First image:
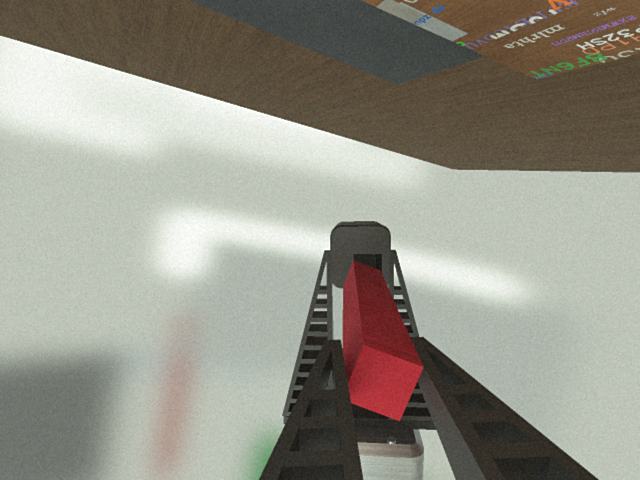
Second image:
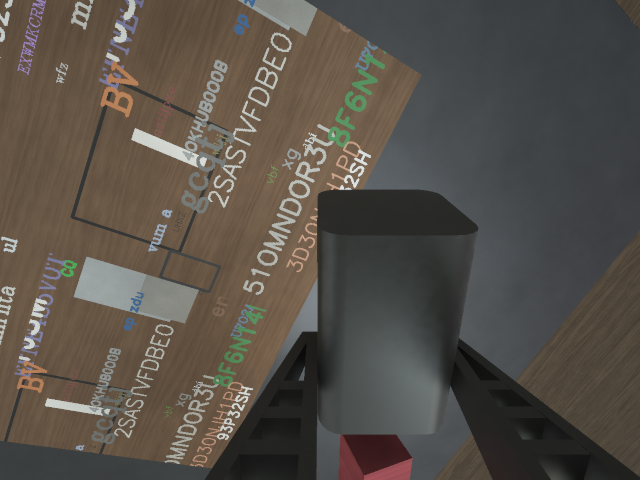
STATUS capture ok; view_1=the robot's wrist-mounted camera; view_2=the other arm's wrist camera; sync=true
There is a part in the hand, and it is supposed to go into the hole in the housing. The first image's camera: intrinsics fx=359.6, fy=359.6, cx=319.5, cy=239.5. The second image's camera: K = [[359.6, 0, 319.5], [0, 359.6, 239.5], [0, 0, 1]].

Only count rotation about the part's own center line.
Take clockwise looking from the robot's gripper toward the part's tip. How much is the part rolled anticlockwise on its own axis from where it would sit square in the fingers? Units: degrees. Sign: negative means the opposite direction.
-21
